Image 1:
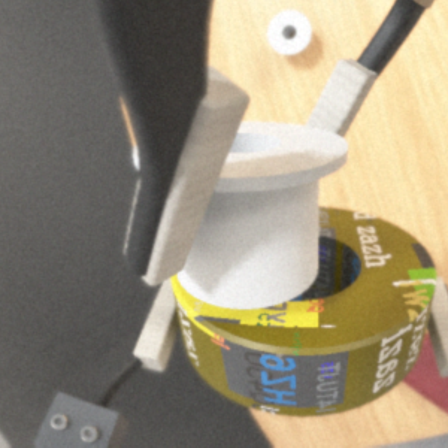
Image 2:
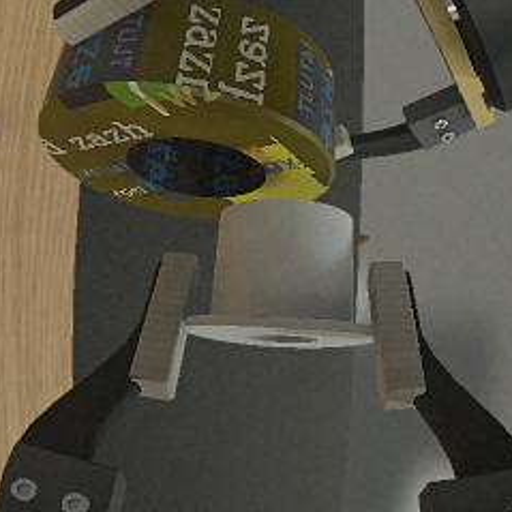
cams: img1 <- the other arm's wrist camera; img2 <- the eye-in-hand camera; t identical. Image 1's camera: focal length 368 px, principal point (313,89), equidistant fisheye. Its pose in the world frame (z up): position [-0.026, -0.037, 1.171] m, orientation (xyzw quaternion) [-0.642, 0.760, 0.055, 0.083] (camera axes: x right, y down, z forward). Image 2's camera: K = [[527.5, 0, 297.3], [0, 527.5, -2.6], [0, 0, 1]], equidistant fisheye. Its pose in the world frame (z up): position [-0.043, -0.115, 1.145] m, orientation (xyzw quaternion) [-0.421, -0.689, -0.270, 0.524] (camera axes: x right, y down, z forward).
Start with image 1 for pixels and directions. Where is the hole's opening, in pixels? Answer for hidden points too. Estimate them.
(297,262)
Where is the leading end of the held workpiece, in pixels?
(247,265)
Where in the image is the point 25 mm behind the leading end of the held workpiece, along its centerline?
(240,146)
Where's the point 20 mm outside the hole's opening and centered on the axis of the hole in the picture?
(297,192)
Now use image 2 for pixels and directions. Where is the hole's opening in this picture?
(195,171)
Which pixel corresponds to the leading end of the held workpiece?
(286,221)
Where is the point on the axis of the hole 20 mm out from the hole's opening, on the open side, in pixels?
(184,253)
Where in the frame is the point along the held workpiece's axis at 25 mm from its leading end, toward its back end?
(280,335)
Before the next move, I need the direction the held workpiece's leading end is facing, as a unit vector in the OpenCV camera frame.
[0.04, -0.73, 0.68]
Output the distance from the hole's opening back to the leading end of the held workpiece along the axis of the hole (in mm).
11 mm
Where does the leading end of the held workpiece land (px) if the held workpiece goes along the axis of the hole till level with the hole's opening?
(288,175)
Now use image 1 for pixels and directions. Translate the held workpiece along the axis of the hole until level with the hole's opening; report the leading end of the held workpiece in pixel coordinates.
(250,306)
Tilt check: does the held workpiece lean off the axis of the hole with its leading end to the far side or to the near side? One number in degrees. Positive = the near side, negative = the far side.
1
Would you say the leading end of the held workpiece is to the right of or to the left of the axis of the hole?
Left
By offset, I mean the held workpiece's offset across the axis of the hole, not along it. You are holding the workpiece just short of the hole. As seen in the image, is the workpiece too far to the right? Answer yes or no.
No
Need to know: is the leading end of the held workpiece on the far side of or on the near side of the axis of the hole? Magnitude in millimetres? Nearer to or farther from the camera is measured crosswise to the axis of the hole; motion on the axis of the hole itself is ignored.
Near side, 18 mm
